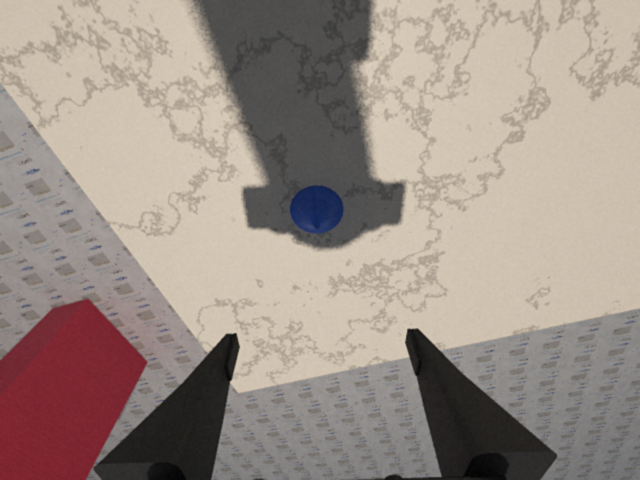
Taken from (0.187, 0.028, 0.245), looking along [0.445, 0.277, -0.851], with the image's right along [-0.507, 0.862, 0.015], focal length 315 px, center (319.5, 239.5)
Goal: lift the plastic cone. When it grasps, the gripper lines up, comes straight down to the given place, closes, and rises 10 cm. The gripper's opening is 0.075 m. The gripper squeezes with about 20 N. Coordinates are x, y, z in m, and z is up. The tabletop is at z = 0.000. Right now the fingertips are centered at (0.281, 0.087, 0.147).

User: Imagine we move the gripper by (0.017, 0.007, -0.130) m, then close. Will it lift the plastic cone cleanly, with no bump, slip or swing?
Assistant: No.
